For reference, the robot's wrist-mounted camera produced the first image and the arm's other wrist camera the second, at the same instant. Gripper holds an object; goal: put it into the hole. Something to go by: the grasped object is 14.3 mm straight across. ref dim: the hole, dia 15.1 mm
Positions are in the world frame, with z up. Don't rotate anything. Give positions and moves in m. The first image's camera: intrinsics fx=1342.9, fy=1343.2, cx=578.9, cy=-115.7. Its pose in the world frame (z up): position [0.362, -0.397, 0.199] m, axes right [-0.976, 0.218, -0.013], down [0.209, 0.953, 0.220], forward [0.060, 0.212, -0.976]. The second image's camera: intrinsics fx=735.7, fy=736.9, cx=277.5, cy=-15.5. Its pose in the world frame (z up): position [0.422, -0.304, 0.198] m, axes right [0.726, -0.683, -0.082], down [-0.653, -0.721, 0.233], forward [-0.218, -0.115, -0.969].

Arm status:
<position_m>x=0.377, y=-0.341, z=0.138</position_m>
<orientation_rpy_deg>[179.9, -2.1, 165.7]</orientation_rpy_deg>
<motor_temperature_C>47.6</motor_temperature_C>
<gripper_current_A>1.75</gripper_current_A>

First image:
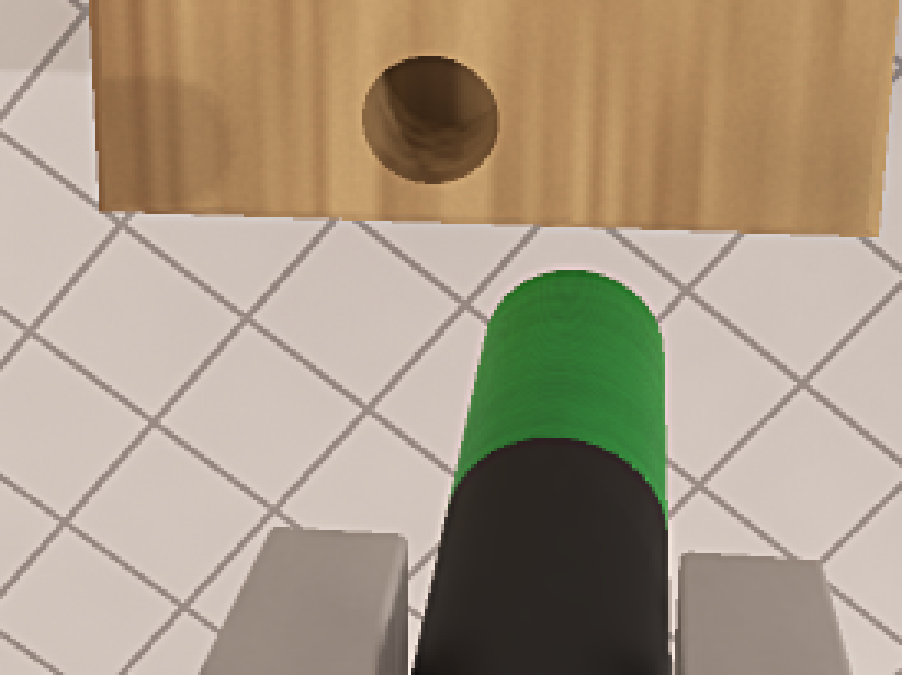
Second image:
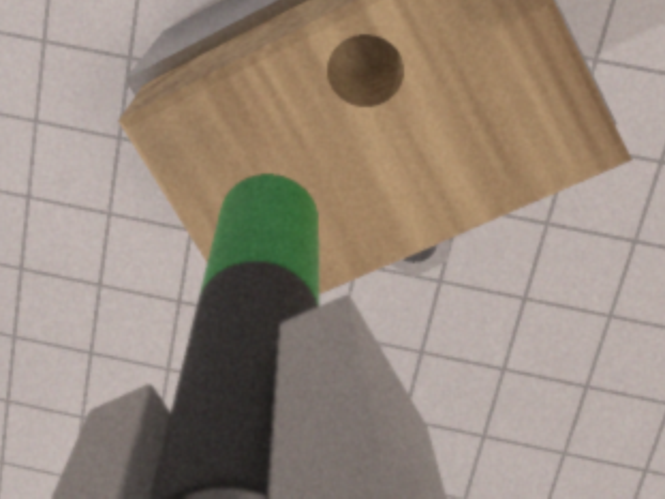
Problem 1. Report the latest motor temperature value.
47.6 C
